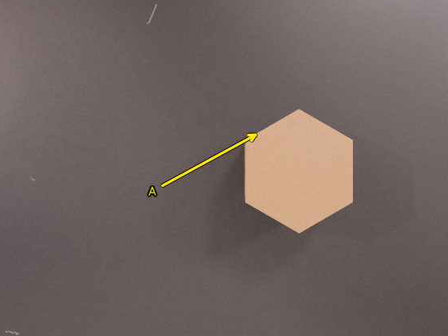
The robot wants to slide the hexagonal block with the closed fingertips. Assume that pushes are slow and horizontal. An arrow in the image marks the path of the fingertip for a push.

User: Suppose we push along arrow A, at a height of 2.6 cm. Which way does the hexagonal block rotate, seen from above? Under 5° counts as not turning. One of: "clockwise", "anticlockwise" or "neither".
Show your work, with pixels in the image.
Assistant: The push goes from [162, 185] to [255, 134].
In the image, it goes mostly right.
The center of mass is at [293, 170].
The push's line passes above the center of mass.
Pushing right, above the center of mass, turns it clockwise.
Answer: clockwise
